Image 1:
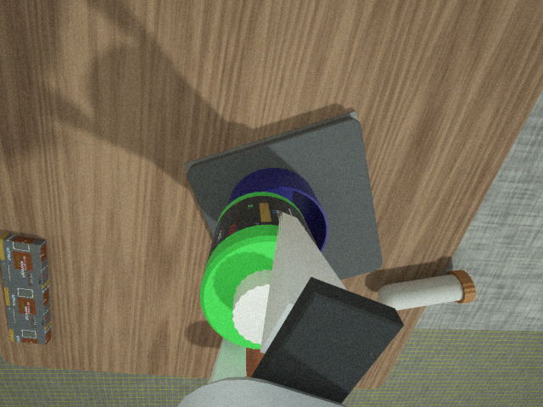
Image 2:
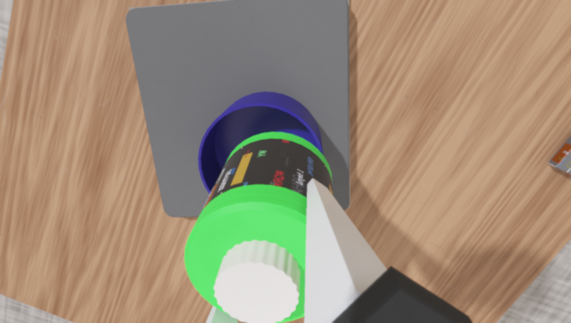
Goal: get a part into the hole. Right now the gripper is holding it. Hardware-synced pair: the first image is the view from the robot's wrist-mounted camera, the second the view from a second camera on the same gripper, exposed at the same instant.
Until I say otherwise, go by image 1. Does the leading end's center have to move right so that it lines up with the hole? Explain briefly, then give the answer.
Leading end at [261, 234], hole at [277, 235]
Gap along the axis ≈ 5.7 mm
Pushed straight in, it lands at [260, 230]
Its miss has a component of 15.5 px left
Scale that way ≈ 1.38 px/mm
Offset = 15.5 / 1.38 = 11.2 mm
So: Yes
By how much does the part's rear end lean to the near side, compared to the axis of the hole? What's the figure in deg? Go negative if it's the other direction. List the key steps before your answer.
Leading end at [261, 234]
50 mm back along its center line: [264, 271]
If it were straight, that would be at [265, 280]
The difference has a component of 8.1 px to the near side
At about 1.47 px/mm, that's 8.1 / 1.47 = 5.5 mm
Its rear end leans asin(5.5 / 50) = 6° that way, so its leading end points to the far side
So: 6
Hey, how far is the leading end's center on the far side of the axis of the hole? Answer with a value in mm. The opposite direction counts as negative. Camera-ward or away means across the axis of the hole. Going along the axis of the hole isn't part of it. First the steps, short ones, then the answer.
Image 1: leading end at [261, 234], hole at [277, 235]
Image 2: leading end at [277, 181], hole at [260, 166]
Let g be the gap along the axis, d the offset away from image 1's camera, and s the offset to the right in image 1
s ≈ -11.2 mm
In image 1 it looks -2.7 mm out along the axis: 0.52 g + 0.85 d + 0.04 s = -2.7
In image 2 it looks 5.0 mm out along the axis: 0.37 g - 0.9 d + 0.23 s = 5.0
Solving: g = 5.6 mm, d = -6.1 mm
So: -6.1
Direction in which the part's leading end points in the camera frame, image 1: [-0.07, -0.31, 0.95]
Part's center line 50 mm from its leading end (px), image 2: [267, 234]
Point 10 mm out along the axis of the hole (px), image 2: [258, 172]
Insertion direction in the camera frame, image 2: [0.07, -0.34, 0.94]
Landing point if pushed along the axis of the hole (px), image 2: [278, 177]
